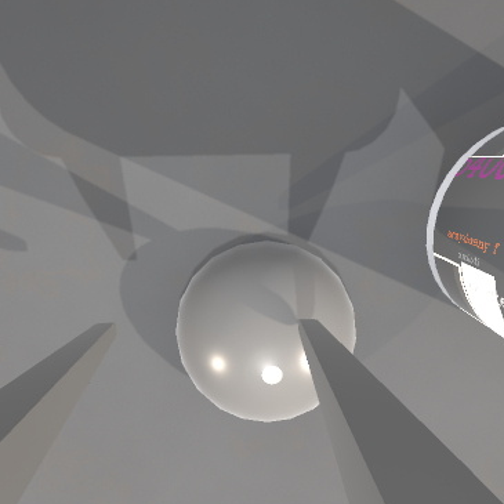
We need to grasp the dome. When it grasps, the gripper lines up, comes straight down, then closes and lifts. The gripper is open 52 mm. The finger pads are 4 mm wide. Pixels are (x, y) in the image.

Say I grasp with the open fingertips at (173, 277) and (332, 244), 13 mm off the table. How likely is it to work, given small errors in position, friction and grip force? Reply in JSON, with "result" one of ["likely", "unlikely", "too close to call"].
{"result": "unlikely"}
